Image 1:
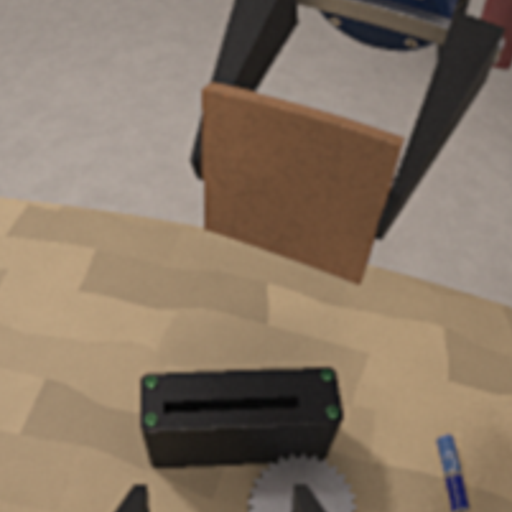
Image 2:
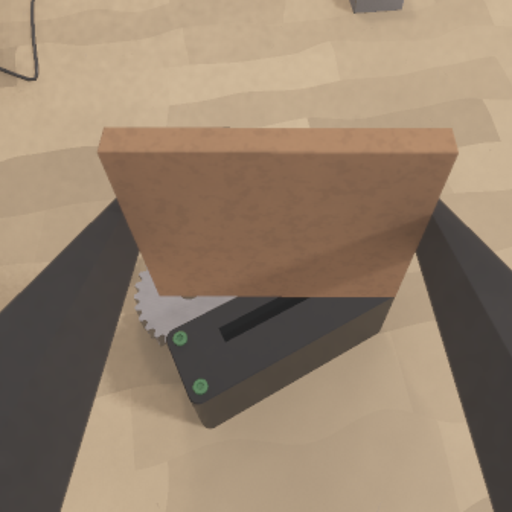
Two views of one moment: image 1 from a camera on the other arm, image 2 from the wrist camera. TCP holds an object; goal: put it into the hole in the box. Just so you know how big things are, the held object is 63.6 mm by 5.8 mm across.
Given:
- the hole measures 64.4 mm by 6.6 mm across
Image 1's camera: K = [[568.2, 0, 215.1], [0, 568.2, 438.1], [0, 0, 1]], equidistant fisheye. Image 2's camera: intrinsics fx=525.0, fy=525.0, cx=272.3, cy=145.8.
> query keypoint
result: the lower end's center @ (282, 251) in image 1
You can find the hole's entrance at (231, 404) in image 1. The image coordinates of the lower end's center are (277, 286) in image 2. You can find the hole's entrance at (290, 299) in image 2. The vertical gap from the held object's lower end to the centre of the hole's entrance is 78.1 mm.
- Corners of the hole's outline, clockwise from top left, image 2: (218, 328), (350, 259), (358, 271), (225, 342)
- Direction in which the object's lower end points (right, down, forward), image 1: [0.00, 0.43, 0.90]
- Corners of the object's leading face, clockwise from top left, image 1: (210, 221), (364, 276), (359, 286), (204, 230)
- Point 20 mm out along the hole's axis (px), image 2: (292, 278)
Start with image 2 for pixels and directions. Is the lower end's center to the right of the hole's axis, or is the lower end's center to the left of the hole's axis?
Left
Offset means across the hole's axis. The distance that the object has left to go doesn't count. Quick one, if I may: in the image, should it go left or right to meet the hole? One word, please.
right
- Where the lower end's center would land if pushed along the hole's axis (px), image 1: (267, 363)
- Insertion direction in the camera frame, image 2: [0.01, 0.62, 0.78]
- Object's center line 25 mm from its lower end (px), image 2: (277, 242)
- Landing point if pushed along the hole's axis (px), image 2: (277, 369)
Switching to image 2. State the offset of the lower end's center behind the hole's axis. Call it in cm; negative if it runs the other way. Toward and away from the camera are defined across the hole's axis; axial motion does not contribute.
-2.9
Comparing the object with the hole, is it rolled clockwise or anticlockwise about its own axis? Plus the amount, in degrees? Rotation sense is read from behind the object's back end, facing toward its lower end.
29° clockwise
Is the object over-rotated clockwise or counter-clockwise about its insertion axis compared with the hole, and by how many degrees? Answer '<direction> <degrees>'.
clockwise 29
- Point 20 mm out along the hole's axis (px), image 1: (232, 382)
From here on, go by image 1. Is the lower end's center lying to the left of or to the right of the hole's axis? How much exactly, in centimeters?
1.5 cm right
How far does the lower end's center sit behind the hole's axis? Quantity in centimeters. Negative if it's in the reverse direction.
2.5
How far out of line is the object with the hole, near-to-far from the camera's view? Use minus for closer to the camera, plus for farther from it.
+25 mm
